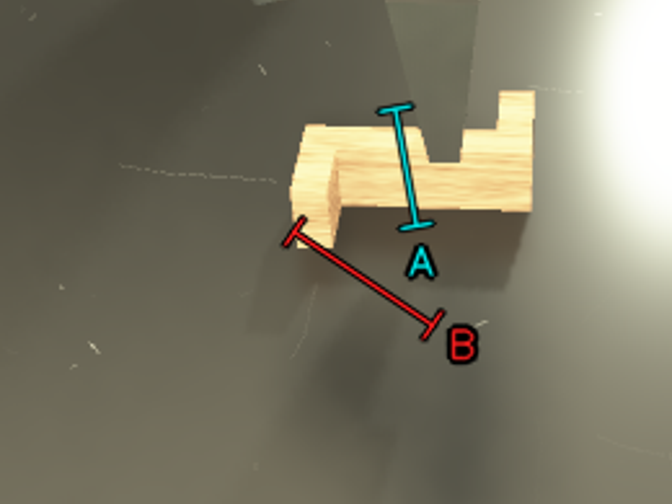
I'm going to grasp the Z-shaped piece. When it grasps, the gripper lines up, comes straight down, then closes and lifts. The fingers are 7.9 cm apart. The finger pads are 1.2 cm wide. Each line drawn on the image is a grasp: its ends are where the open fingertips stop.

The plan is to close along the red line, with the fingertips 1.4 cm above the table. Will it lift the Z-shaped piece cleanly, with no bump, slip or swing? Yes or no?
No
